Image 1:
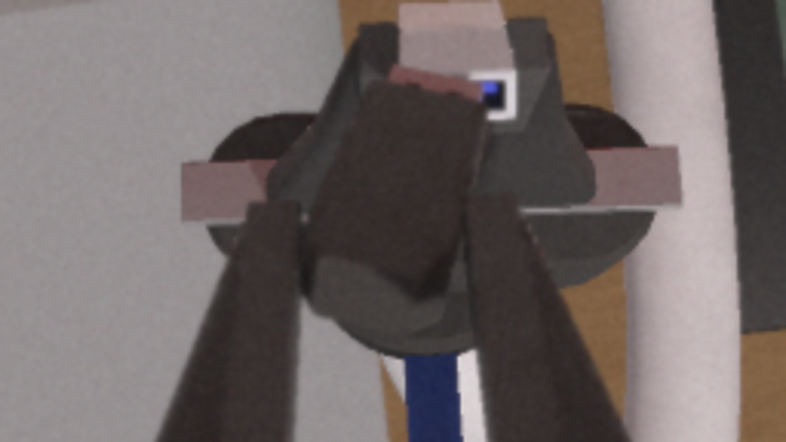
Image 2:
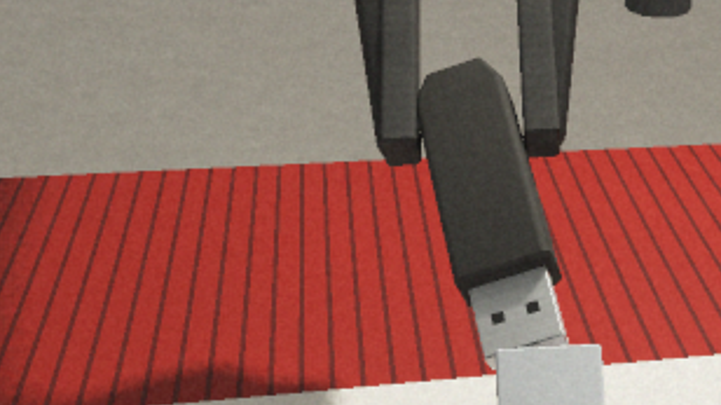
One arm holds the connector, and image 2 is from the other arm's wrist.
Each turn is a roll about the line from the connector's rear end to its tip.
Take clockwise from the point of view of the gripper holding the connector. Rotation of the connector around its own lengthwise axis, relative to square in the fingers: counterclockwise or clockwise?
Clockwise
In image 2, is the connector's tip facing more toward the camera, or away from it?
Toward
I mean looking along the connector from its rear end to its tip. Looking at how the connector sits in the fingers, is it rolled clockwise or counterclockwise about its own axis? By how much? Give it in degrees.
Clockwise, 11°
